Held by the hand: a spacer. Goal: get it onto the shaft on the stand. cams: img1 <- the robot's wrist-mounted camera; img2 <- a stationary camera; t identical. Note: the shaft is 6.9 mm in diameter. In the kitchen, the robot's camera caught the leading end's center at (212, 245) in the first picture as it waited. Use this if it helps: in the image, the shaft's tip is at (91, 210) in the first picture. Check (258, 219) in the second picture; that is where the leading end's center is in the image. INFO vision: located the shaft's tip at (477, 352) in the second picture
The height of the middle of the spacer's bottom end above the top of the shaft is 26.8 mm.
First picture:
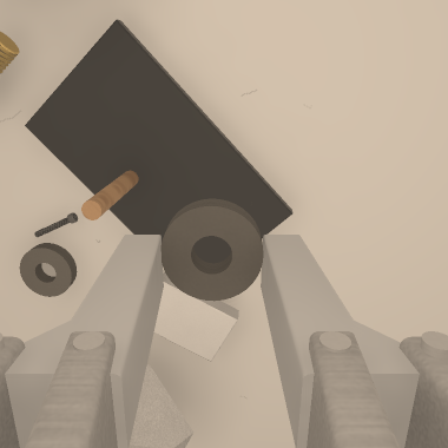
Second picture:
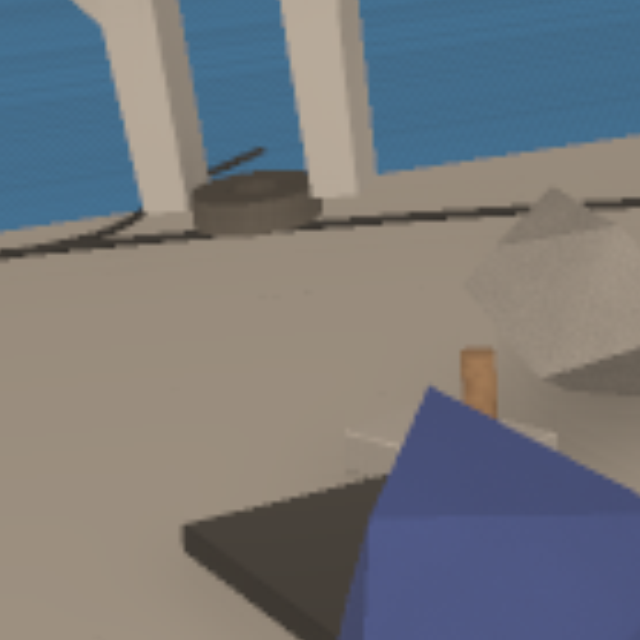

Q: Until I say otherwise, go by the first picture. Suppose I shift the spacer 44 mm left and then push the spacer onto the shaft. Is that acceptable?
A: Not yet. Tilt the spacer's tail end 3.4° left, pivoting on its leading end. Then make that move, and push it straight on.
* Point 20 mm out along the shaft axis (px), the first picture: (66, 231)
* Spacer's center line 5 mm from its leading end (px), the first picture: (212, 252)
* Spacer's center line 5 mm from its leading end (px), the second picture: (255, 195)
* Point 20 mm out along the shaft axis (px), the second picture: (473, 256)
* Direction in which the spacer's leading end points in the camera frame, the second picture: [0.12, 0.95, 0.28]
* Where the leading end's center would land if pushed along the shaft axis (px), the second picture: (267, 345)
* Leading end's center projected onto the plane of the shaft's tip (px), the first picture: (221, 214)

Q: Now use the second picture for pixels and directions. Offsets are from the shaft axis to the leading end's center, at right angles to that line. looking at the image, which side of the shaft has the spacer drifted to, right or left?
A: left

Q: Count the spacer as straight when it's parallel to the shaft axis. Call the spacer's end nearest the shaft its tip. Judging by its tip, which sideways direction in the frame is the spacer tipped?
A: Right

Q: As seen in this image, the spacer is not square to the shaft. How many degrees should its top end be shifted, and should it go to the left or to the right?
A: 3.3 degrees, to the right

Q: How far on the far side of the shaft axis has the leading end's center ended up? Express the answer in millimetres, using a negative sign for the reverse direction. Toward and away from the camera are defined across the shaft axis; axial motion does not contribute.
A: +12

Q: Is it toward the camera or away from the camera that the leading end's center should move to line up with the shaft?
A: Toward
